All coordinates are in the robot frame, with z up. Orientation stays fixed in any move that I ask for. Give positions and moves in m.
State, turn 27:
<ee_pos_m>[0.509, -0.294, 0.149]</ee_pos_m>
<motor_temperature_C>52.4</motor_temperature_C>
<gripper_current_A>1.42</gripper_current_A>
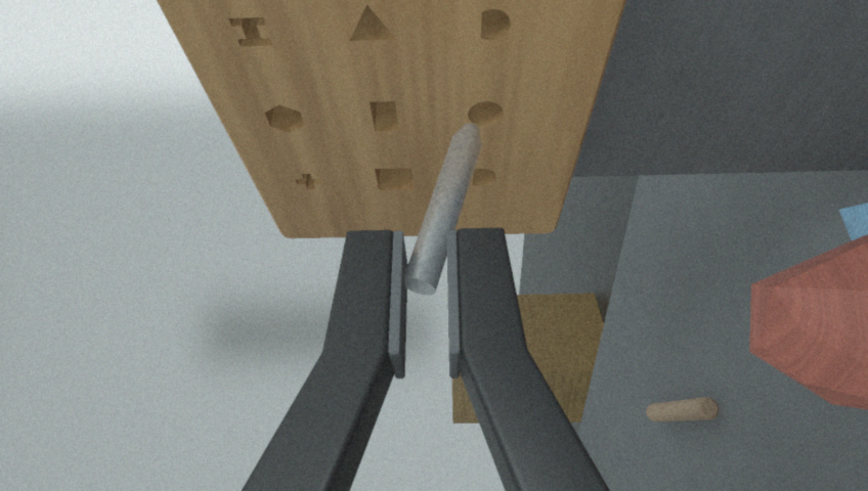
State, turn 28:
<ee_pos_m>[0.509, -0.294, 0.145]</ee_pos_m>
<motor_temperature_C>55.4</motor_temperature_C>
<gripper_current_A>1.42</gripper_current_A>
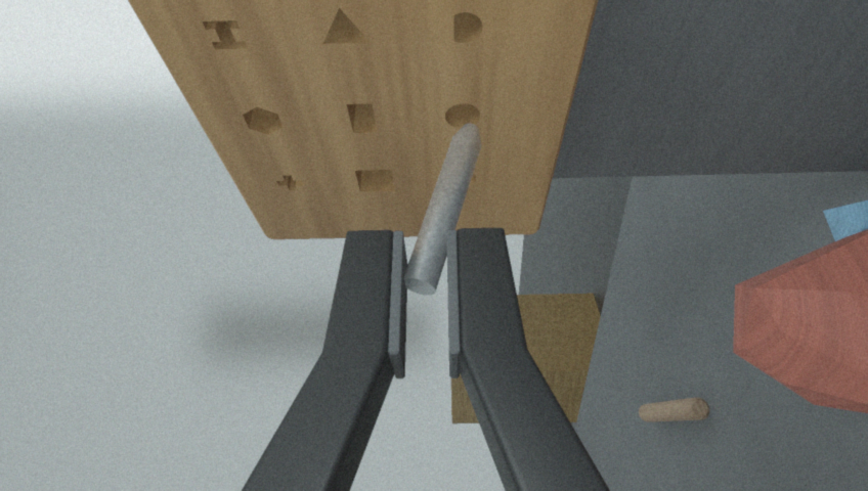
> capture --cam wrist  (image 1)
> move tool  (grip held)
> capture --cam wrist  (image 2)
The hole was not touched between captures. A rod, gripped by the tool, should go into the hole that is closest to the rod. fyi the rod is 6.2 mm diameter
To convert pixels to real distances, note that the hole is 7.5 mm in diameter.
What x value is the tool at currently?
0.509 m
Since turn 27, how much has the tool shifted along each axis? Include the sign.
[0.000, 0.000, -0.004]
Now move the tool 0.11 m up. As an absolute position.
[0.509, -0.294, 0.255]
